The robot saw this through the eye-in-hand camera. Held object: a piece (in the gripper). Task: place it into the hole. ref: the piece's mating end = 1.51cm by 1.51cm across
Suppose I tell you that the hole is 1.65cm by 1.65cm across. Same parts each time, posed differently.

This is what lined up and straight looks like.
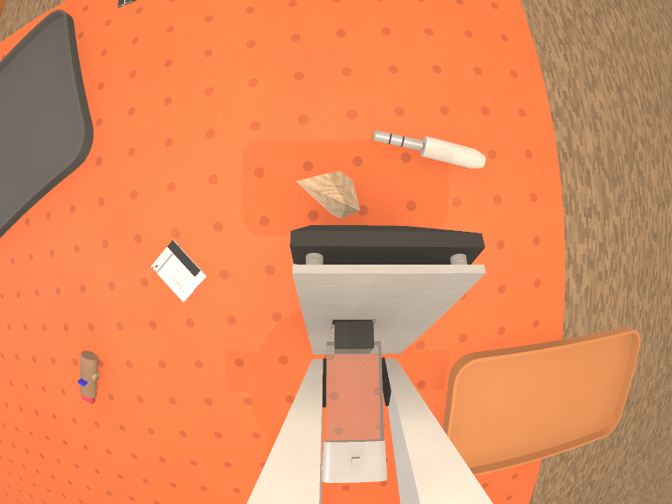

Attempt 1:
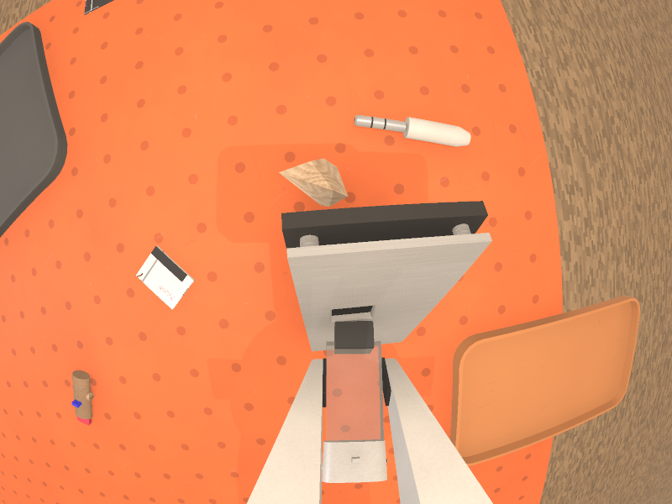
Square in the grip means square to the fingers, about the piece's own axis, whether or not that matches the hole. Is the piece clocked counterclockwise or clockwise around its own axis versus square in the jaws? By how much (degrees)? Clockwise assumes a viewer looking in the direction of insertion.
0 deg
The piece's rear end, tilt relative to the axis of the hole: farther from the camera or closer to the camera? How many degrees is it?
closer, 1 deg
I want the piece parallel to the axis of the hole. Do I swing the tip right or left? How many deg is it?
left, 6 deg
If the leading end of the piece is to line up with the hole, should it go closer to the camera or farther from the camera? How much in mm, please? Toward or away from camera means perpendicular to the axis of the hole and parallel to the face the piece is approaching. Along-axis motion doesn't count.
closer, 8.6 mm

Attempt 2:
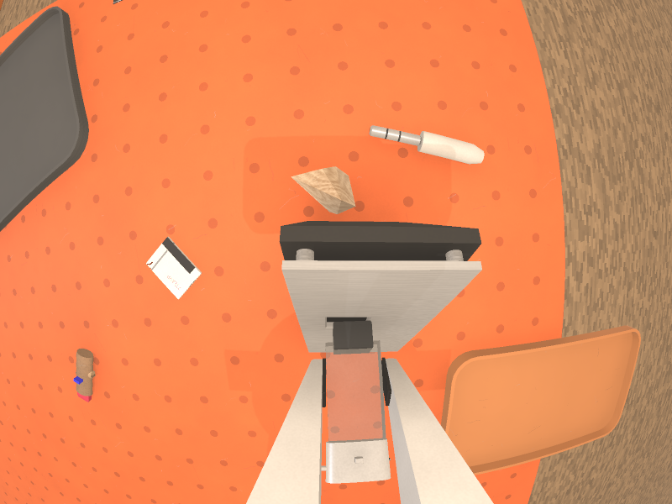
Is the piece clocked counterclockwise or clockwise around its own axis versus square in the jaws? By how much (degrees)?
0 deg
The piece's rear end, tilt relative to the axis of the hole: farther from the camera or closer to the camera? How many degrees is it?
0 deg
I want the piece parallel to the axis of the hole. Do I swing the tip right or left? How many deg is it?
right, 2 deg
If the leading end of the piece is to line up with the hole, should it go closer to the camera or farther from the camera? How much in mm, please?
closer, 2.8 mm

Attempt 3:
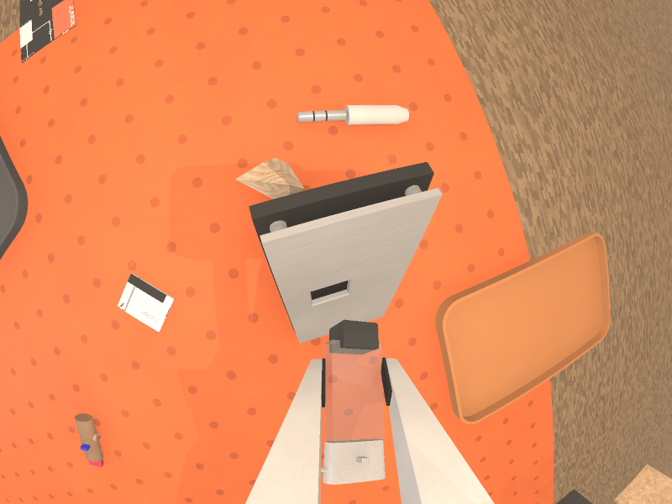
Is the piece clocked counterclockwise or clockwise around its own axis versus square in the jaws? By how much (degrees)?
clockwise, 21 deg
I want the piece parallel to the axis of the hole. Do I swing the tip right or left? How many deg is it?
left, 18 deg
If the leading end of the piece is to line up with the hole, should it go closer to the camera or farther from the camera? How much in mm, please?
closer, 4.8 mm

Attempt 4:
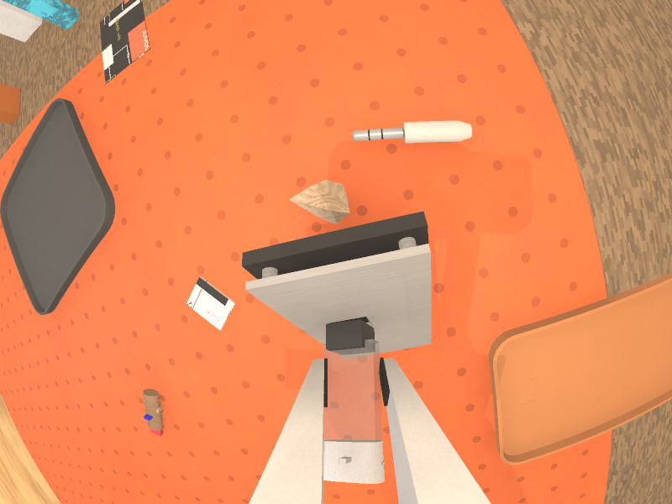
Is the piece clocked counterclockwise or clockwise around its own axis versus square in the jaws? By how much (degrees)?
counterclockwise, 27 deg
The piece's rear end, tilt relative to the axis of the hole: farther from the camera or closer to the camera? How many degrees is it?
farther, 1 deg
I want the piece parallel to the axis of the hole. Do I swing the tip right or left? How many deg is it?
left, 5 deg
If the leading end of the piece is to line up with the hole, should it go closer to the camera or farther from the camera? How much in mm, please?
farther, 3.2 mm

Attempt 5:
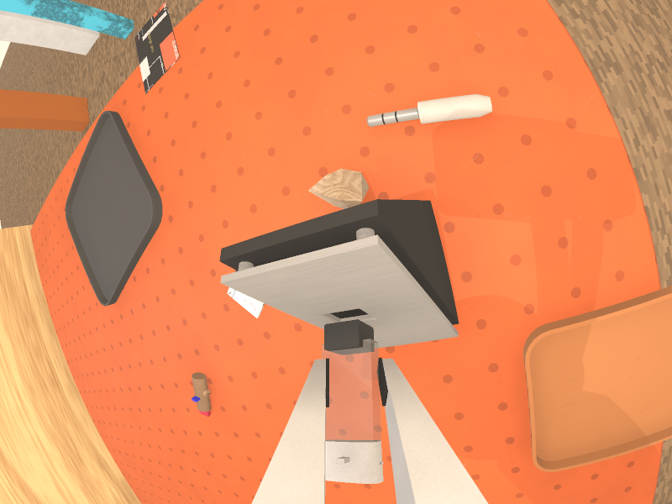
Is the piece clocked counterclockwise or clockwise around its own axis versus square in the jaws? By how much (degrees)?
counterclockwise, 30 deg
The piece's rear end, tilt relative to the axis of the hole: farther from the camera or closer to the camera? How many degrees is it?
0 deg
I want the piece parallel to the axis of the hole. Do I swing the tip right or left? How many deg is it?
0 deg
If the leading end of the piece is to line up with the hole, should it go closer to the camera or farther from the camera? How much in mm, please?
farther, 0.2 mm

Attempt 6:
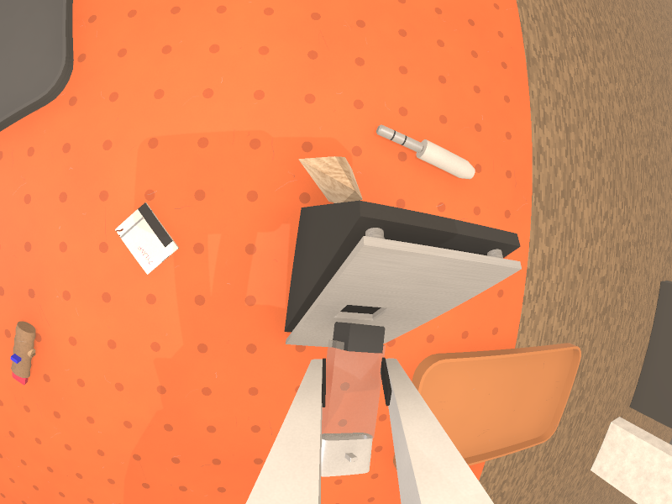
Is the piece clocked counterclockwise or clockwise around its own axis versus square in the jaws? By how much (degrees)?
clockwise, 22 deg
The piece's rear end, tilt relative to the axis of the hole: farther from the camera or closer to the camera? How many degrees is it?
farther, 14 deg
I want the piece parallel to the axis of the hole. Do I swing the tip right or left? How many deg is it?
left, 8 deg
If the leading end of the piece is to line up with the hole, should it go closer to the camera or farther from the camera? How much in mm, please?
closer, 2.1 mm

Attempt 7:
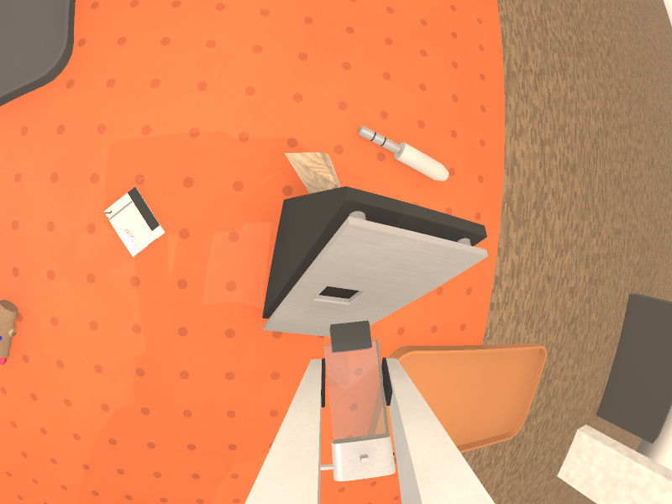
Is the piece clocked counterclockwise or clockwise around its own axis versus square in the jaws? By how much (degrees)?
0 deg
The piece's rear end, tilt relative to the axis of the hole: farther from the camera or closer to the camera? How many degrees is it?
farther, 9 deg
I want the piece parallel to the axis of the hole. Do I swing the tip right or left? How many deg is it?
right, 5 deg
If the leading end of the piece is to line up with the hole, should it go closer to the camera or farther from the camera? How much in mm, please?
farther, 3.1 mm
